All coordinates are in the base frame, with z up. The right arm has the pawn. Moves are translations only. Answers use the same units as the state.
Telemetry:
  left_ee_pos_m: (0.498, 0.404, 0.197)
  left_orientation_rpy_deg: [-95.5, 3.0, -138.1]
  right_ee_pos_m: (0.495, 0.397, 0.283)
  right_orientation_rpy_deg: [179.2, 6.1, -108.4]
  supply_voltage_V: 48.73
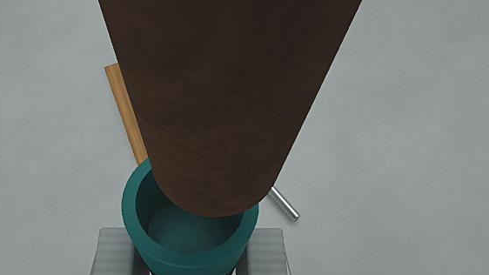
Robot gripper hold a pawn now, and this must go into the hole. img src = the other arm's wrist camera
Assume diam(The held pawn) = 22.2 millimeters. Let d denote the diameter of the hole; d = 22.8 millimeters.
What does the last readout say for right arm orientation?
[179.2, 6.1, -108.4]
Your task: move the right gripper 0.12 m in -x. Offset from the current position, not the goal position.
(-0.120, 0.000, 0.000)
